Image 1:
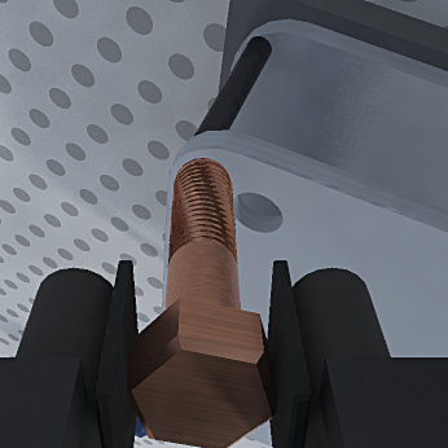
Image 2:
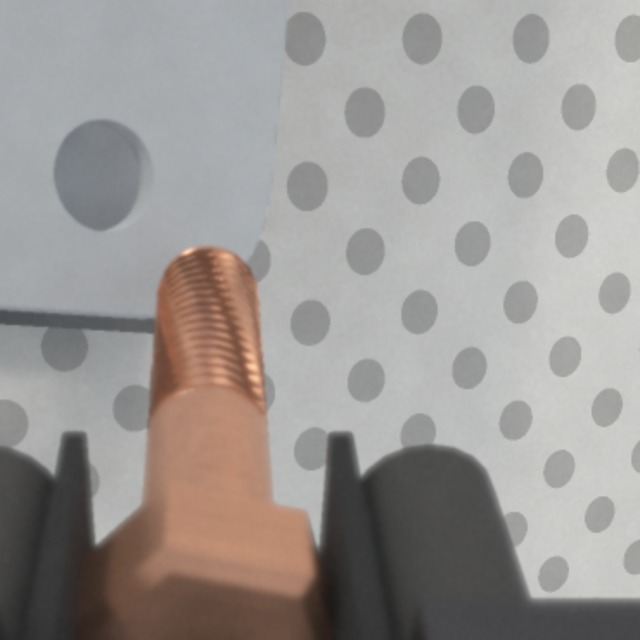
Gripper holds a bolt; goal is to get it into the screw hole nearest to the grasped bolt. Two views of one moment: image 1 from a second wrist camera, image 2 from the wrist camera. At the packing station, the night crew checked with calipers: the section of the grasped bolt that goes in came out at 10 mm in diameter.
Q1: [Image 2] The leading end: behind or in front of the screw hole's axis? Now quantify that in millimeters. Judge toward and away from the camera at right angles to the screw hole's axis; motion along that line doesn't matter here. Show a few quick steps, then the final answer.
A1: Image 2: leading end at (207, 292), screw hole at (104, 176)
Image 1: leading end at (202, 184), screw hole at (256, 213)
Let g be the gap along the axis, d the offset away from image 2's camera, and s the offset downward in image 2
s ≈ 10.8 mm
In image 2 it looks 8.1 mm out along the axis: 0.31 g + 0.94 d - 0.14 s = 8.1
In image 1 it looks -0.2 mm out along the axis: 0.78 g + 0.15 d - 0.61 s = -0.2
Solving: g = 6.6 mm, d = 8.0 mm
Final answer: Behind, 8.0 mm
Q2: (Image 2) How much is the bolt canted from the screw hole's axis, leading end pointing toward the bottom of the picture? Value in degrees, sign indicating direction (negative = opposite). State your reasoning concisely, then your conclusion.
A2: Leading end at (207, 292)
30 mm back along its center line: (207, 459)
If it were straight, that would be at (362, 309)
The difference has a component of 149.2 px toward the bottom of the picture
At about 13.3 px/mm, that's 149.2 / 13.3 = 11.2 mm
Its back end leans asin(11.2 / 30) = 22° that way, so its leading end points toward the top of the picture
Final answer: -22
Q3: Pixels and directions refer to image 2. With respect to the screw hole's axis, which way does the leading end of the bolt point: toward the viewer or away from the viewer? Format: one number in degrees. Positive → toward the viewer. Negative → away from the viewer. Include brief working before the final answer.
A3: Leading end at (207, 292)
30 mm back along its center line: (207, 459)
If it were straight, that would be at (362, 309)
The difference has a component of 127.6 px toward the viewer
At about 11.8 px/mm, that's 127.6 / 11.8 = 10.8 mm
Its back end leans asin(10.8 / 30) = 21° that way, so its leading end points away from the viewer
Final answer: -21
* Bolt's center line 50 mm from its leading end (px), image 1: (202, 381)
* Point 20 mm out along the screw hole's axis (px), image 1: (216, 296)
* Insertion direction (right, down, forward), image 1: [0.39, -0.82, 0.42]
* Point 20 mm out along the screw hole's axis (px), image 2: (179, 164)
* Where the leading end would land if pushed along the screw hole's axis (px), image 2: (182, 289)
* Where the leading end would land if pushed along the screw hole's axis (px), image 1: (217, 158)
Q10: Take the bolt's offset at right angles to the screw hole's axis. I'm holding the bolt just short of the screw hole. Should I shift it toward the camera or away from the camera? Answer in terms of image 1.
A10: I should shift it away from the camera.
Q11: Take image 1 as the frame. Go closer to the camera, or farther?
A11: Farther.
